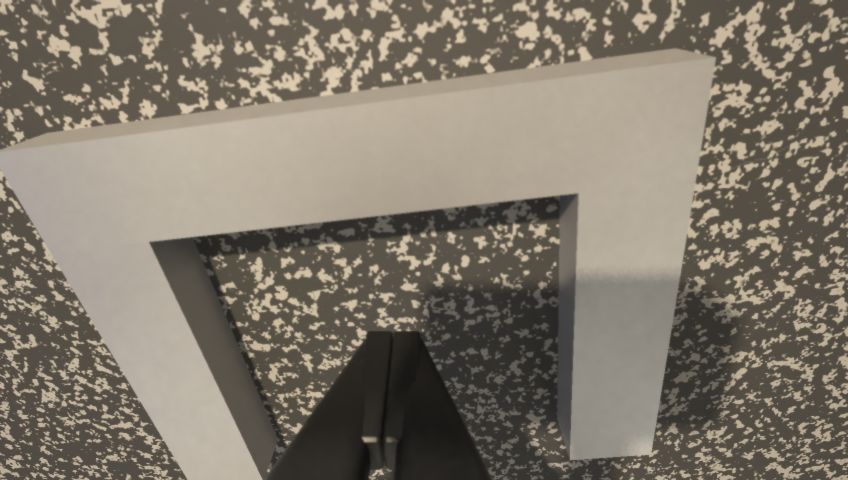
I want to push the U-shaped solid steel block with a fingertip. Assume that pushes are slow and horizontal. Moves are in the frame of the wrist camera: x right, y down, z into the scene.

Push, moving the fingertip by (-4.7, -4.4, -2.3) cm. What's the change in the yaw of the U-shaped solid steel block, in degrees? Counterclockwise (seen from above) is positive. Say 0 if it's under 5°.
-10

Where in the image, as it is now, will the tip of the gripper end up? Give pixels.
(149, 149)

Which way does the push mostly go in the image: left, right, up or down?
left

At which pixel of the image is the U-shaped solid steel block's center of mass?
(375, 271)
